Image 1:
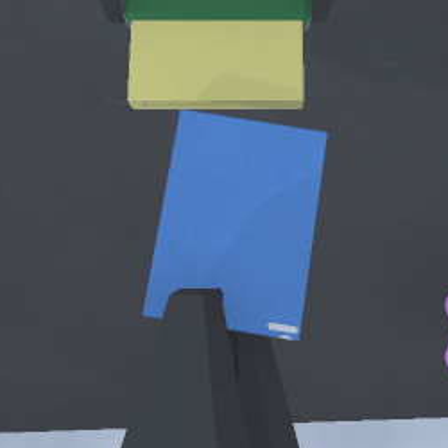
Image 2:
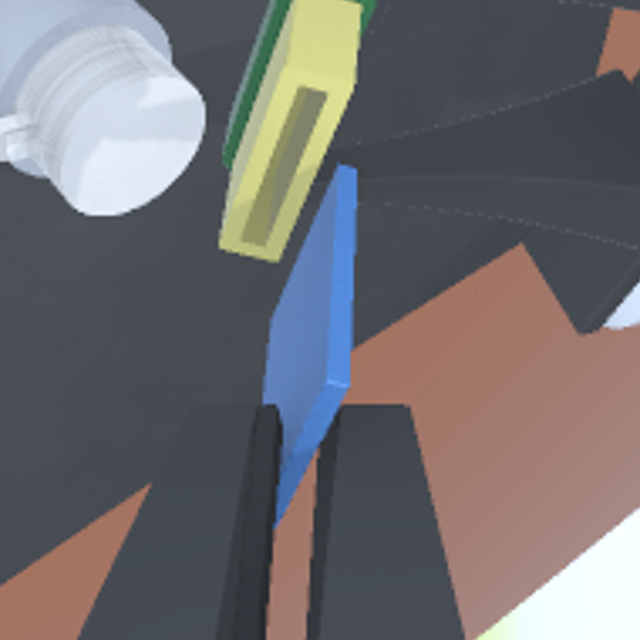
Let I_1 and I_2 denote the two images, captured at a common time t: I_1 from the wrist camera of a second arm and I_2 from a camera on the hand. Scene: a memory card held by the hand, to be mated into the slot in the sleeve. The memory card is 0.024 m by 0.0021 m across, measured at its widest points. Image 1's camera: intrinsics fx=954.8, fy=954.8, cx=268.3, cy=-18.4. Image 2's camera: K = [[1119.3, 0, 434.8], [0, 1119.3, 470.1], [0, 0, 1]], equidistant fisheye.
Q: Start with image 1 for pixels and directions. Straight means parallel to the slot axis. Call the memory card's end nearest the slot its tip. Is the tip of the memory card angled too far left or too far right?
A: Too far right

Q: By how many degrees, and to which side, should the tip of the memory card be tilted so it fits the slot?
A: 8.8° to the left

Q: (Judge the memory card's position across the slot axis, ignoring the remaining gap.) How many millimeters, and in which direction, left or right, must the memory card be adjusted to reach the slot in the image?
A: 6.2 mm, left

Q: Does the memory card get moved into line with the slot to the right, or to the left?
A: left

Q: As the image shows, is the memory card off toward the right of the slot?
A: Yes

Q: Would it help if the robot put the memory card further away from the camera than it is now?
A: Yes

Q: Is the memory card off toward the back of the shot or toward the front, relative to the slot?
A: Toward the front

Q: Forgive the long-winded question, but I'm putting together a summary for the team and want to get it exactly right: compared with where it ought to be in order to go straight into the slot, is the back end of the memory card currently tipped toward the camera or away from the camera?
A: Away

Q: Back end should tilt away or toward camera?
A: toward
